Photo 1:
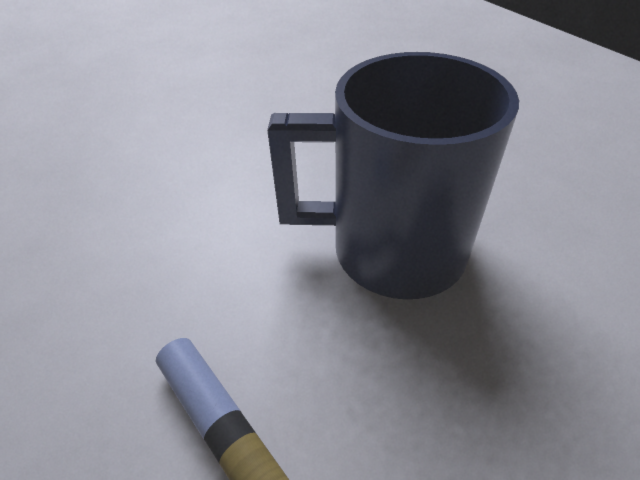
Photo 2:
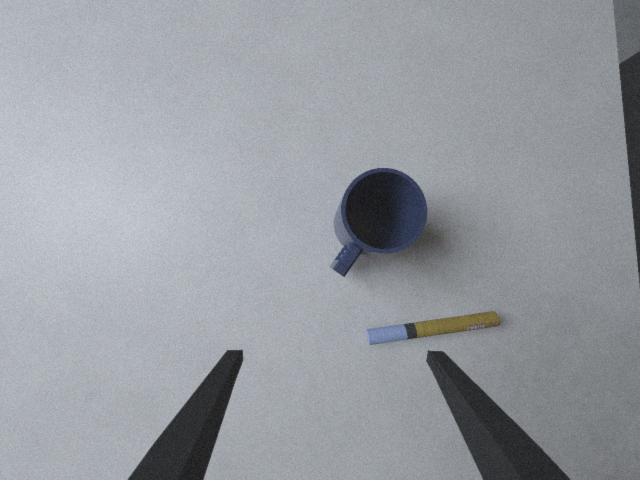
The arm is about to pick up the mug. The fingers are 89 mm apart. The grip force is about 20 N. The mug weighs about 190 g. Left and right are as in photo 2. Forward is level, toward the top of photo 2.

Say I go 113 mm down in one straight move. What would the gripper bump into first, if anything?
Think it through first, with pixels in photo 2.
Path of the gripper's tip: (335, 355) to (326, 309)
Height above the table: 165 mm to 52 mm
Nothing is in the way.
Answer: Nothing
